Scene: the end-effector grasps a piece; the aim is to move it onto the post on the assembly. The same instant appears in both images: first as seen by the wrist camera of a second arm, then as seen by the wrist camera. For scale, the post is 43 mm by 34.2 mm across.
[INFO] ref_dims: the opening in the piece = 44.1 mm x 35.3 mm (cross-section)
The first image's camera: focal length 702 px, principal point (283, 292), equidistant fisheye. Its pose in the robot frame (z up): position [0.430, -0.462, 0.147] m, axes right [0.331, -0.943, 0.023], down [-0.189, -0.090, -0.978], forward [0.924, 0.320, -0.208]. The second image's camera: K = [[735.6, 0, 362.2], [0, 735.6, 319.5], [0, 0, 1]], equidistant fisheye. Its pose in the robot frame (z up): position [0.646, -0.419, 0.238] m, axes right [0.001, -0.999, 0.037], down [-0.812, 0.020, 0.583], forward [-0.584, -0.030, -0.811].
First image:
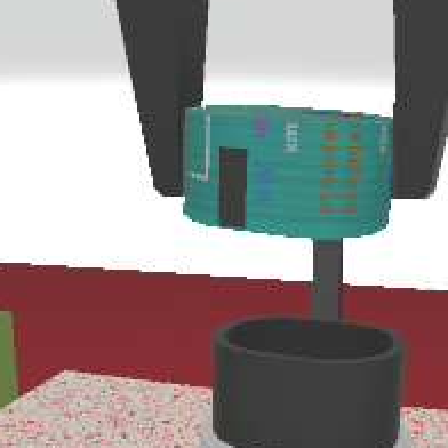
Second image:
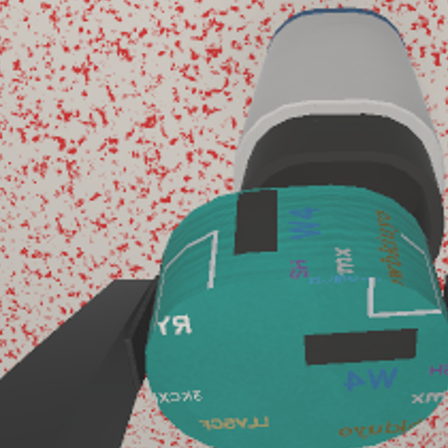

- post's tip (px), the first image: (309, 336)
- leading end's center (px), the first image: (286, 215)
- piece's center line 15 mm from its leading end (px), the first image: (289, 149)
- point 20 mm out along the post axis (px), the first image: (312, 247)
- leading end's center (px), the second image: (296, 278)
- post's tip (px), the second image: (340, 228)
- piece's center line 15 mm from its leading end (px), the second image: (299, 338)
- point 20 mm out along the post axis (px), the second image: (341, 281)
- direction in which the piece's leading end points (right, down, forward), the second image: [-0.10, -0.67, 0.74]
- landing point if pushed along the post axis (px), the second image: (301, 209)
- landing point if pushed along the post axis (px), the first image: (283, 328)
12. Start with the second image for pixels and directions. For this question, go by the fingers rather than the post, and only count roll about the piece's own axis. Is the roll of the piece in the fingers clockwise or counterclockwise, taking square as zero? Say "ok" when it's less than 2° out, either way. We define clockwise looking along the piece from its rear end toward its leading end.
ok
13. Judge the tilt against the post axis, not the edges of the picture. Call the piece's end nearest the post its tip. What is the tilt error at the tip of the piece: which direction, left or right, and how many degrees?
Left, 4°
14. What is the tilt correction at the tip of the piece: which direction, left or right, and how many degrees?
Right, 4°
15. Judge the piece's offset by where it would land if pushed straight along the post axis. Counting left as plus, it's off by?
7.9 mm
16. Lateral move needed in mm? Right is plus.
7.9 mm
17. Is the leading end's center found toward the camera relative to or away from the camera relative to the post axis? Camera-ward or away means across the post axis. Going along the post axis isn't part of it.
toward
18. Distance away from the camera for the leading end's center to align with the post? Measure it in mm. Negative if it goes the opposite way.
4.3
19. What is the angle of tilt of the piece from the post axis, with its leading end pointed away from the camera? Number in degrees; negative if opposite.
-6
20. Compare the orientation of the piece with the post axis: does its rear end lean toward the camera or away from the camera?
away
